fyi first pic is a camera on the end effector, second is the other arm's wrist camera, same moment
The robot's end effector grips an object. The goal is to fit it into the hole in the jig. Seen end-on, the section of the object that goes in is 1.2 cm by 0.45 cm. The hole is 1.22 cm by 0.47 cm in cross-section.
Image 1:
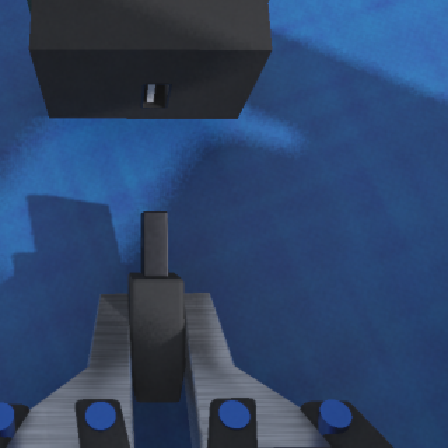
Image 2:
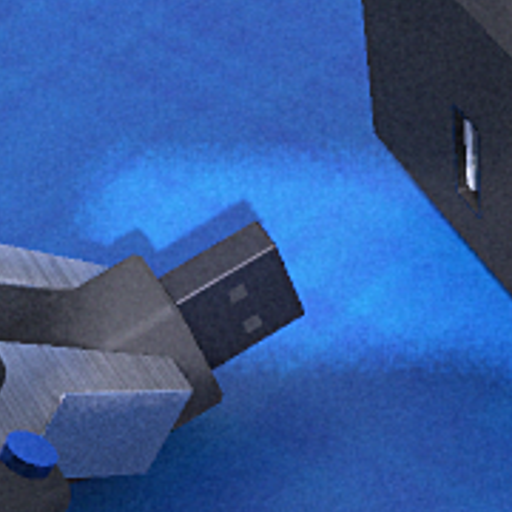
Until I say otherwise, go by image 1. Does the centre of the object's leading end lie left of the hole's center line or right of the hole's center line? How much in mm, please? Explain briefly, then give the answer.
Tip at (153, 211), hole at (155, 96)
Gap along the axis ≈ 22.4 mm
Pushed straight in, it lands at (152, 104)
Its miss has a component of 3.6 px left
Scale that way ≈ 4.94 px/mm
Offset = 3.6 / 4.94 = 0.7 mm
Final answer: 0.7 mm left
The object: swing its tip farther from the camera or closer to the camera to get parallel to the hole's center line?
Farther
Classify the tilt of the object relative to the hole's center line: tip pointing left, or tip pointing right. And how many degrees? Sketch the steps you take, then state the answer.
Tip at (153, 211)
30 mm back along its center line: (155, 373)
If it were straight, that would be at (155, 378)
The difference has a component of 0.4 px left
At about 5.49 px/mm, that's 0.4 / 5.49 = 0.1 mm
Its back end leans asin(0.1 / 30) = 0° that way
Final answer: 0 degrees
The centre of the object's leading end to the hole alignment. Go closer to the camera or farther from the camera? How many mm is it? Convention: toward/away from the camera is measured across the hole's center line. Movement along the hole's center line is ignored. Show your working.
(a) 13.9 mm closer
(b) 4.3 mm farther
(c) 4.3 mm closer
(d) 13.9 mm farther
Image 1: tip at (153, 211), hole at (155, 96)
Image 2: tip at (282, 267), hole at (467, 162)
Let g be the gap along the axis, d the offset away from image 1's camera, and s the offset to the right in image 1
s ≈ -0.7 mm
In image 1 it looks 22.4 mm out along the axis: 0.92 g + 0.38 d = 22.4
In image 2 it looks 2.7 mm across the axis (down is positive): 0.74 d + 0.68 s = 2.7
Solving: g = 22.6 mm, d = 4.3 mm
Final answer: c
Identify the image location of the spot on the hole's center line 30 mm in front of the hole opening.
(157, 247)
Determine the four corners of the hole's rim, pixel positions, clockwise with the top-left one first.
(144, 84), (169, 84), (165, 108), (142, 107)
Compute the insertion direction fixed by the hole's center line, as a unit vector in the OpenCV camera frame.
[0.01, -0.94, 0.34]
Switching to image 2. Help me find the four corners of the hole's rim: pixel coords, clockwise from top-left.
(453, 105), (476, 130), (479, 216), (458, 191)
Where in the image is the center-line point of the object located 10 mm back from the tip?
(199, 316)
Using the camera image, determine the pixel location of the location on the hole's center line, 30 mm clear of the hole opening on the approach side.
(212, 268)
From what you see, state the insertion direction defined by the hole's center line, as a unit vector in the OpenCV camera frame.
[0.85, -0.41, 0.33]
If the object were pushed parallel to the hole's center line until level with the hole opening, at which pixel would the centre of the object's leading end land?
(466, 189)
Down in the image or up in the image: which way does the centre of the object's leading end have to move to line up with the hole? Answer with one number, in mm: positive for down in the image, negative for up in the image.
-2.7
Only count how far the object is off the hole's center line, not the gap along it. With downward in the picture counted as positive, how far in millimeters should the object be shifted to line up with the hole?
-2.7 mm
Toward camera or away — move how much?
3.5 mm toward the camera.
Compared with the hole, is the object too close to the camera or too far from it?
Too far
